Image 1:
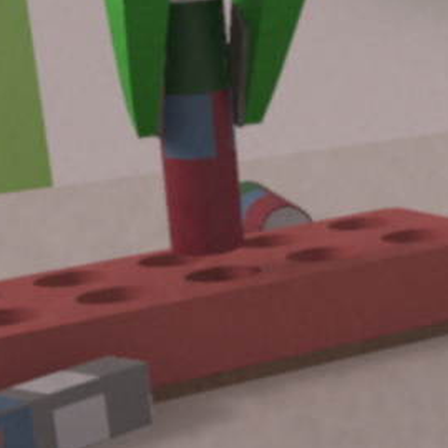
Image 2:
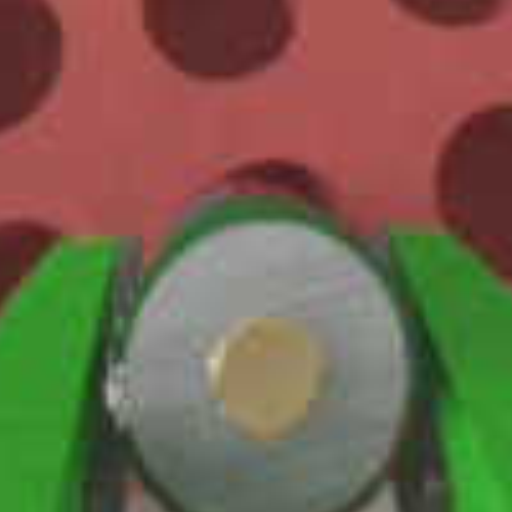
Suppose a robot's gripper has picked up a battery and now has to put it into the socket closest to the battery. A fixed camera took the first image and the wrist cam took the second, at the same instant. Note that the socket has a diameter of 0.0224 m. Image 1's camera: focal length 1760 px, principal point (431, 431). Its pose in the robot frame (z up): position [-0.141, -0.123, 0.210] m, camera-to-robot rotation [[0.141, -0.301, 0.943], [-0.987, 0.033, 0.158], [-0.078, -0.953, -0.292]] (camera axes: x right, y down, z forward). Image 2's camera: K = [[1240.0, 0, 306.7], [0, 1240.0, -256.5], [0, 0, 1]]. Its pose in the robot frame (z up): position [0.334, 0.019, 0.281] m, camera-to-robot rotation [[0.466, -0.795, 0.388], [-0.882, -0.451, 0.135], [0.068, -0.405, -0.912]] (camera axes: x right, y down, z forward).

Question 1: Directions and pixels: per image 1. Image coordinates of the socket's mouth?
(222, 273)
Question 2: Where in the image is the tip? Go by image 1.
(207, 245)
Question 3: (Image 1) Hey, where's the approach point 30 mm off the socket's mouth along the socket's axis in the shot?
(210, 169)
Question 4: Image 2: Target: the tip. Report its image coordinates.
(245, 268)
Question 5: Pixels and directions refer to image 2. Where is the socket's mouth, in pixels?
(273, 251)
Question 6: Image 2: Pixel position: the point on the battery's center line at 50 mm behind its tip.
(257, 328)
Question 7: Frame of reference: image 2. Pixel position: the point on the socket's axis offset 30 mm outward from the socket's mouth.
(286, 241)
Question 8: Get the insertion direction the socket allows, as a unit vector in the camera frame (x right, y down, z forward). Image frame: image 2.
[-0.07, 0.41, 0.91]
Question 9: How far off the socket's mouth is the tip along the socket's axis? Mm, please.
9.0 mm
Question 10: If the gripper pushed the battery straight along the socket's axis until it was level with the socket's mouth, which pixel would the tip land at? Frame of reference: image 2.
(243, 269)
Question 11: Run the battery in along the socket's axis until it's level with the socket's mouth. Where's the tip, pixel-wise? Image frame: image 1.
(211, 276)
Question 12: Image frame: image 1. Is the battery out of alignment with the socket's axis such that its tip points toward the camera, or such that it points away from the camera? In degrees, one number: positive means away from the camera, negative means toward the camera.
6.2
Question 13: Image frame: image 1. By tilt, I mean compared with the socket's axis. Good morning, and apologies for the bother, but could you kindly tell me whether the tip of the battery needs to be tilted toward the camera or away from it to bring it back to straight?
Toward
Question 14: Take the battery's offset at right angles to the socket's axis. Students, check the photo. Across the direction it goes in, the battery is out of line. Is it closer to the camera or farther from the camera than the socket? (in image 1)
Closer
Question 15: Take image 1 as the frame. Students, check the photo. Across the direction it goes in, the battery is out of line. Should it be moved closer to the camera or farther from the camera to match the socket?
Farther
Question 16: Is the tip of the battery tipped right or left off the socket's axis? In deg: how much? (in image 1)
Left, 1.3 deg
